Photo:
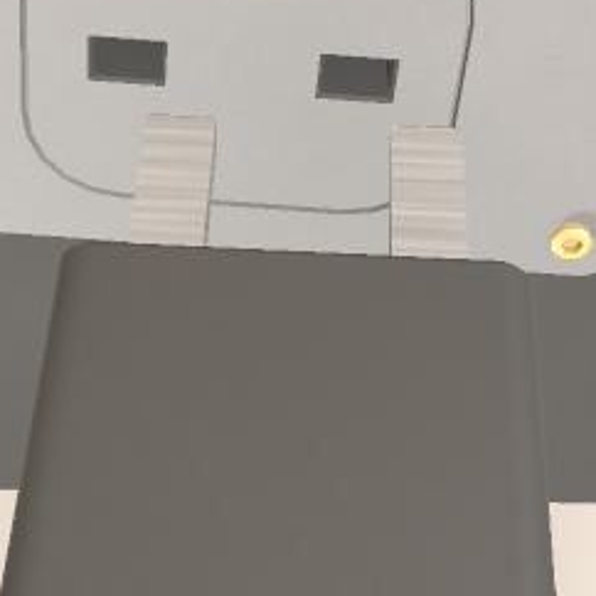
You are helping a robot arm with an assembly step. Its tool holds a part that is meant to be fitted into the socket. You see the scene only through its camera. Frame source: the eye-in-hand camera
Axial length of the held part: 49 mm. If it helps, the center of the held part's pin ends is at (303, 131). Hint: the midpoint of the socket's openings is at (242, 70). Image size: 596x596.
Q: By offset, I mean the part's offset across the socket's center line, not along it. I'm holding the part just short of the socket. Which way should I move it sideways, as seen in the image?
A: Left.

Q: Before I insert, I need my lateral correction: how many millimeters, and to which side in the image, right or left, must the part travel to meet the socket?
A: 6 mm, left

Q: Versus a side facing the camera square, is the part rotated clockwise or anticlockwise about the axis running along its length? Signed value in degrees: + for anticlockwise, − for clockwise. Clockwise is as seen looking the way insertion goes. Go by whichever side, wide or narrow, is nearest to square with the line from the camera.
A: 1

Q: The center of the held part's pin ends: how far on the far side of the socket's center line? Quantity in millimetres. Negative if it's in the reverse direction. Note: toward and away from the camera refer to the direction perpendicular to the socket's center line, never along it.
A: 0

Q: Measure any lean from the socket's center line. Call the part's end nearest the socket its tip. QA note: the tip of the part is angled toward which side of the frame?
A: Right

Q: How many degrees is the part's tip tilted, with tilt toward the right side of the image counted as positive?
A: 2°

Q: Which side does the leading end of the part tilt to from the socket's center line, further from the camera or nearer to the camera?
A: nearer

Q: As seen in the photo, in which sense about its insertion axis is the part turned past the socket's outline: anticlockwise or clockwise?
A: anticlockwise

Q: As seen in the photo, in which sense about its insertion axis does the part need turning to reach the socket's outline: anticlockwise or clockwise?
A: clockwise
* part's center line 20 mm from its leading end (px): (293, 326)
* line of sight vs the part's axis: 52°
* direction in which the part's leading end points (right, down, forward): [0.06, -0.74, 0.67]
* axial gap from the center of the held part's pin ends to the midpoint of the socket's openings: 9 mm
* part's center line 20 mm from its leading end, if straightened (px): (303, 285)
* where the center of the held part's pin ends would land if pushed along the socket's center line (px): (303, 75)
